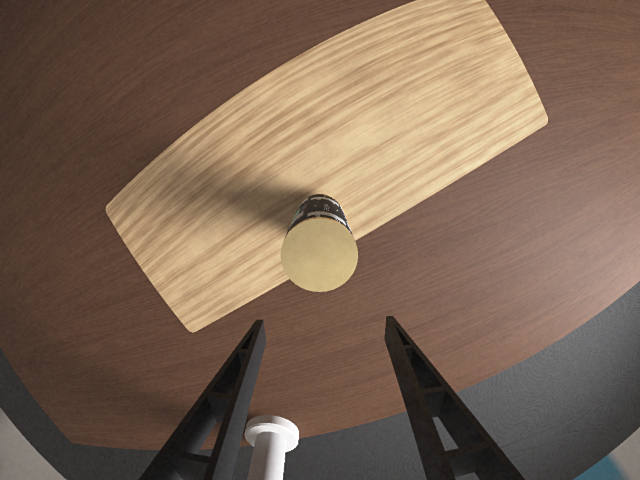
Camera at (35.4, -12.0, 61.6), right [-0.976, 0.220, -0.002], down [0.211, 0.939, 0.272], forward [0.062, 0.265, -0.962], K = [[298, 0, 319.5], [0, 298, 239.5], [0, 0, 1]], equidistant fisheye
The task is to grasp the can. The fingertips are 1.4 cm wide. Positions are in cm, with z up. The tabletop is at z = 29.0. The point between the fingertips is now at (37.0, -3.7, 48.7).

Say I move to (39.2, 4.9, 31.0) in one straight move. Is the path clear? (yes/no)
yes
